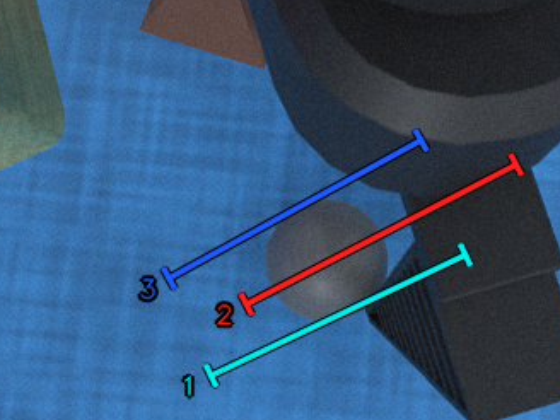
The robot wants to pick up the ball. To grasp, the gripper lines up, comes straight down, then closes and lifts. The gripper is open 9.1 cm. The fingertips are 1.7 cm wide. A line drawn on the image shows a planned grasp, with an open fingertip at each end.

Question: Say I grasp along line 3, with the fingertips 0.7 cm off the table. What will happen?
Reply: It slips out as the fingers close.
